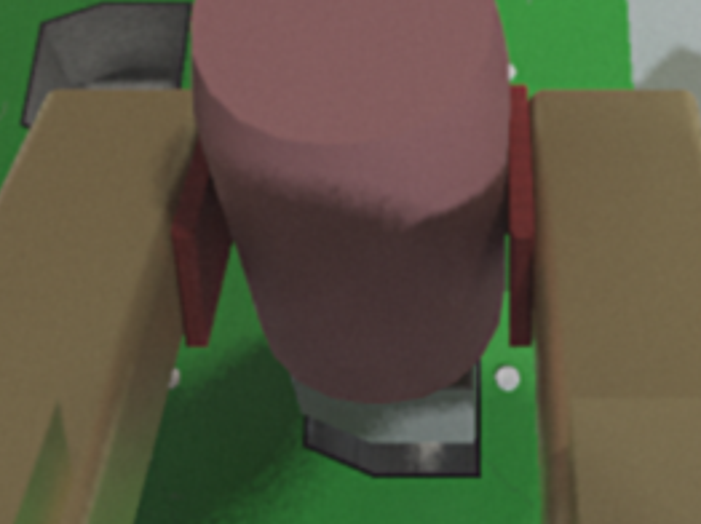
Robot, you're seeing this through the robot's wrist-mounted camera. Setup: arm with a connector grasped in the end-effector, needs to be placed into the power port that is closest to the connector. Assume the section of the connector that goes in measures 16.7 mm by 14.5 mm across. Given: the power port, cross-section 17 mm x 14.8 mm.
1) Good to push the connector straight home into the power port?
Yes. It's lined up and straight, so guide it straight in.
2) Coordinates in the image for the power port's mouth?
(394, 379)
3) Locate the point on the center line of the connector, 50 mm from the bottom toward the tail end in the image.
(343, 16)
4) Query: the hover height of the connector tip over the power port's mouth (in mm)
7 mm
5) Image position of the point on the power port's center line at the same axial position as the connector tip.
(390, 347)
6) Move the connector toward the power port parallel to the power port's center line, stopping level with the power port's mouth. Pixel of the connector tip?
(394, 379)
